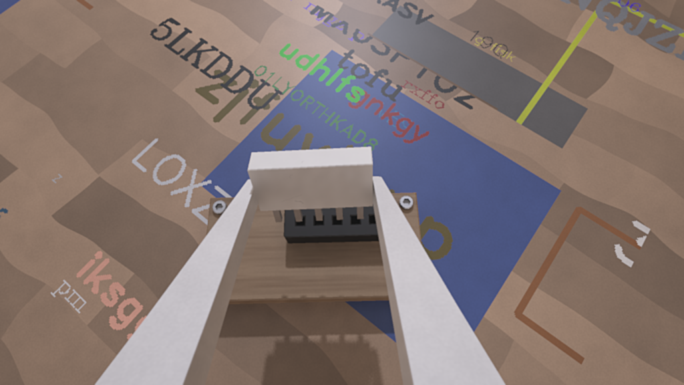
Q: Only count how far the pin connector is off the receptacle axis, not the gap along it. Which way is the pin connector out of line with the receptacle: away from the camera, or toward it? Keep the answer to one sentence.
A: It is out of line toward the camera.
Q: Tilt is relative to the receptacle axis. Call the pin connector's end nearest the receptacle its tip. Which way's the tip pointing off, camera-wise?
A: Toward the camera.
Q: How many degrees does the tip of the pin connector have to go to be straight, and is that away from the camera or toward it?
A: 22°, away from the camera
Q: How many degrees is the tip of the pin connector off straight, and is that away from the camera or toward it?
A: 22°, toward the camera
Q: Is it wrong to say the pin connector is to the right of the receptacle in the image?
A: Yes
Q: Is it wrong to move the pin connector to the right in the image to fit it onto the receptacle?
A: No
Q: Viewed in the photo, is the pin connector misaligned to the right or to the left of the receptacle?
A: Left
